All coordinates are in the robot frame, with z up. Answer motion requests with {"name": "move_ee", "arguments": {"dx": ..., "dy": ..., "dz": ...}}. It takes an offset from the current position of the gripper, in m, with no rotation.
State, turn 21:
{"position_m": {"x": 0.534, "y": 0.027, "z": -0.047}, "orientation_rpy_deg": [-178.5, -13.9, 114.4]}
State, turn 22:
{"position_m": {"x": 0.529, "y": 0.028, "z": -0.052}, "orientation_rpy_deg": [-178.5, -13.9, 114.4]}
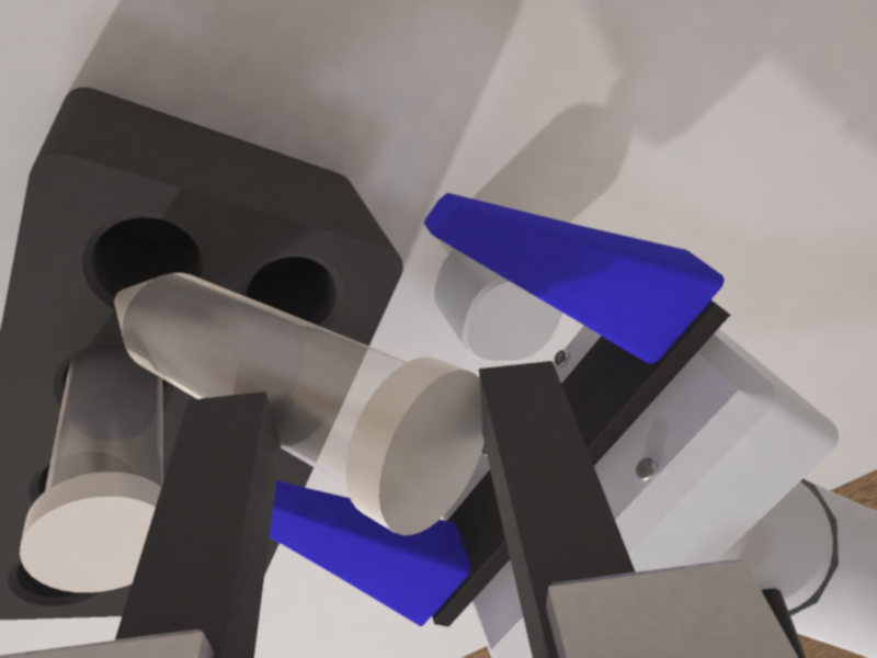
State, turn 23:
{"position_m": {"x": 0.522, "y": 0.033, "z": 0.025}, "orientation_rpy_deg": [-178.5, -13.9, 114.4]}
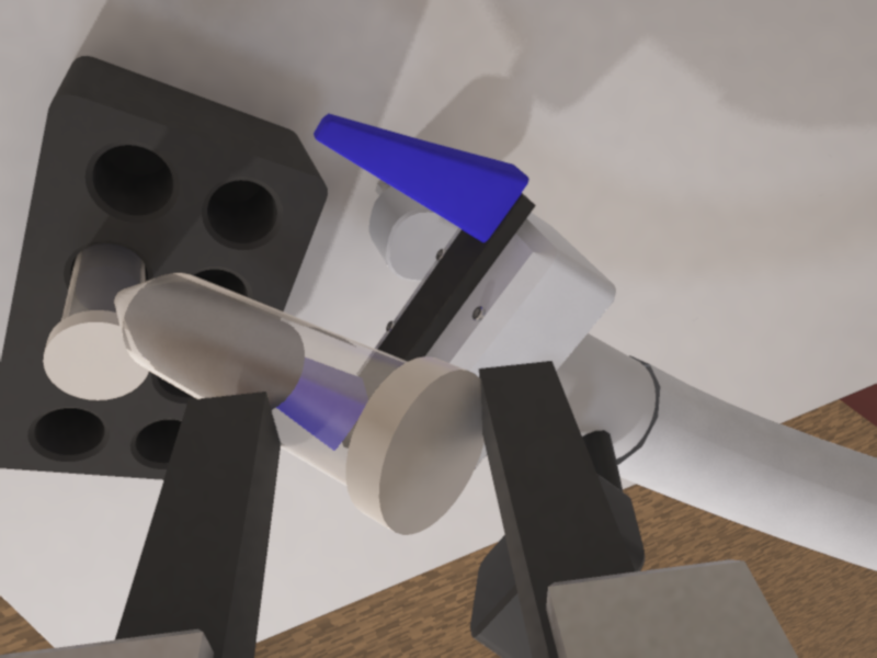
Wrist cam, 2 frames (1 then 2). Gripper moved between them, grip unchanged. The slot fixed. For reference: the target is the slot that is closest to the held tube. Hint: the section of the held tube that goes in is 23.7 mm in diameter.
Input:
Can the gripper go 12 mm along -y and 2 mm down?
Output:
{"name": "move_ee", "arguments": {"dx": 0.000, "dy": -0.012, "dz": -0.002}}

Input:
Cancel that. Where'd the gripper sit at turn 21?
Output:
{"x": 0.534, "y": 0.027, "z": -0.047}

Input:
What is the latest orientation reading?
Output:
[-178.5, -13.9, 114.4]
